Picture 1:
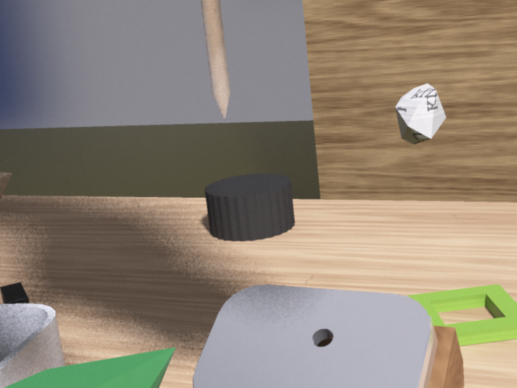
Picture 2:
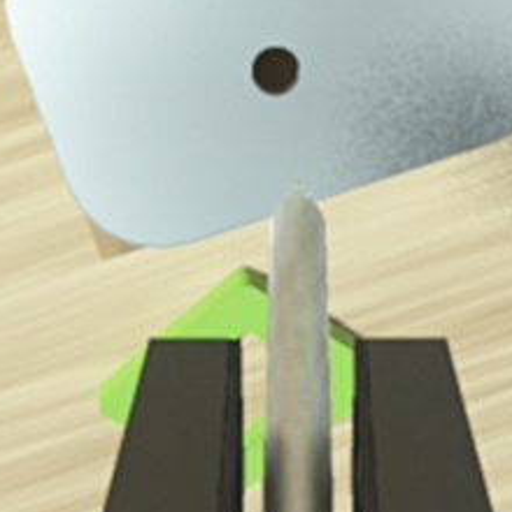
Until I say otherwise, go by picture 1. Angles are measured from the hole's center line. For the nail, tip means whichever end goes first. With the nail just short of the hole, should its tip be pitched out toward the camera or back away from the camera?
Back away from the camera
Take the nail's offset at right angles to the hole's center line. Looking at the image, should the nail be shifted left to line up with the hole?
No
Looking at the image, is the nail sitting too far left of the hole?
Yes
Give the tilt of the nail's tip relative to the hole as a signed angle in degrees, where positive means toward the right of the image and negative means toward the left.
-15°
